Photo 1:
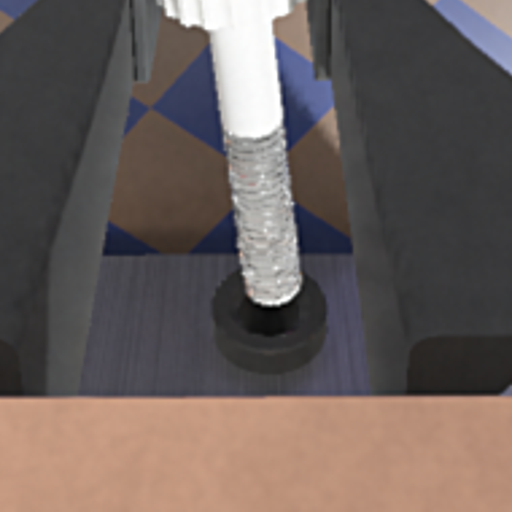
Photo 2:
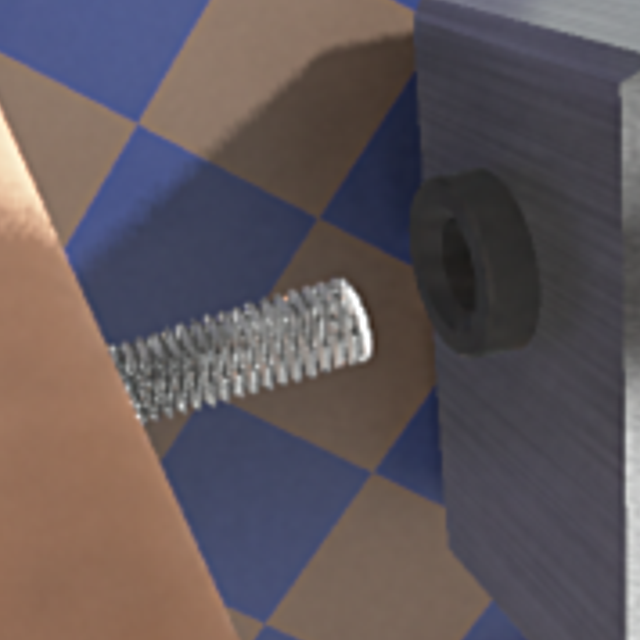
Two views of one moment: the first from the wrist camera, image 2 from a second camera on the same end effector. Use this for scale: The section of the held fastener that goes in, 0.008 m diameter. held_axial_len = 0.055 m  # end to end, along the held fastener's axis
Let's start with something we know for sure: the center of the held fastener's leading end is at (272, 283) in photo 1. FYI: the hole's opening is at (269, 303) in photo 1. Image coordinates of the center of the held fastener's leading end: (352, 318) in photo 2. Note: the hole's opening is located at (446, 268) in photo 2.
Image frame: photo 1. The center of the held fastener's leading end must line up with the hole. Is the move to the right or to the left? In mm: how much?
Left, 1 mm
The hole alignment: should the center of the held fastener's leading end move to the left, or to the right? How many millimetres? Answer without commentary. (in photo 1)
Left, 1 mm
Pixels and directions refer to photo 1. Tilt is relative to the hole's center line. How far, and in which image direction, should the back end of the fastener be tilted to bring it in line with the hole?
5.5° to the right
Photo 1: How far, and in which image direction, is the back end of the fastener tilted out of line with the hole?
5.5° to the left
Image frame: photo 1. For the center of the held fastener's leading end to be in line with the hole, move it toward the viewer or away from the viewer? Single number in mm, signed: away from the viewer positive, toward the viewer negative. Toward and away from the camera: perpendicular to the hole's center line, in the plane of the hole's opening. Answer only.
8
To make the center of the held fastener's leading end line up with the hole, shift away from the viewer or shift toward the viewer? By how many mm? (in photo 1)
Away, 8 mm
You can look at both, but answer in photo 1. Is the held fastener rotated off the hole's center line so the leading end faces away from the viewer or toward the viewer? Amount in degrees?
Away, 0.6°
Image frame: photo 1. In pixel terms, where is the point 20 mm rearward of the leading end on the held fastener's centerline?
(258, 167)
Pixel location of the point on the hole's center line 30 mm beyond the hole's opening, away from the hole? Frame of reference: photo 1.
(268, 139)
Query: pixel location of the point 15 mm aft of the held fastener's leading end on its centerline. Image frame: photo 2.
(187, 367)
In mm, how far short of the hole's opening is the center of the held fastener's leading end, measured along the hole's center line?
12 mm
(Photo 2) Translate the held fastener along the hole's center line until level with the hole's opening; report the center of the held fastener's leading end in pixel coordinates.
(484, 292)
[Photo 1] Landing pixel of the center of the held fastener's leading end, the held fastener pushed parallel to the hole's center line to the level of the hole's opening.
(272, 346)
